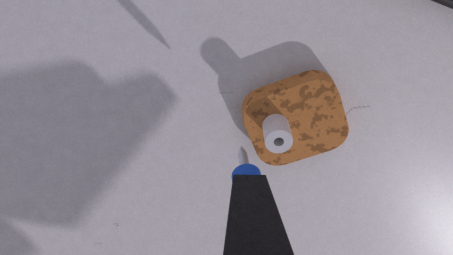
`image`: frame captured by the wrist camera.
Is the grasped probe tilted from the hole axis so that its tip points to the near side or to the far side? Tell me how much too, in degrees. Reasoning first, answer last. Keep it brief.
If it were straight, the grasped probe would be seen about 35° from end-on
It's seen about 34° from end-on
Its back end leans 35 - 34 = 1° to the near side, so its tip points to the far side
=> 1° to the far side
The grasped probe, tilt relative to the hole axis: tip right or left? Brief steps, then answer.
Tip at [241, 146]
10 mm back along its center line: [244, 162]
If it were straight, that would be at [242, 163]
The difference has a component of 1.7 px right
At about 2.85 px/mm, that's 1.7 / 2.85 = 0.6 mm
Its back end leans asin(0.6 / 10) = 3° that way, so its tip points left
=> Left
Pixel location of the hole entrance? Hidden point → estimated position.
[278, 141]
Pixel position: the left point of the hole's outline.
[273, 142]
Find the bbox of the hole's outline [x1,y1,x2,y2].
[273, 137, 284, 146]
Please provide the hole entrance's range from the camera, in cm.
14.9 cm
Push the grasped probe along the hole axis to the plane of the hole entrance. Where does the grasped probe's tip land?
[241, 144]
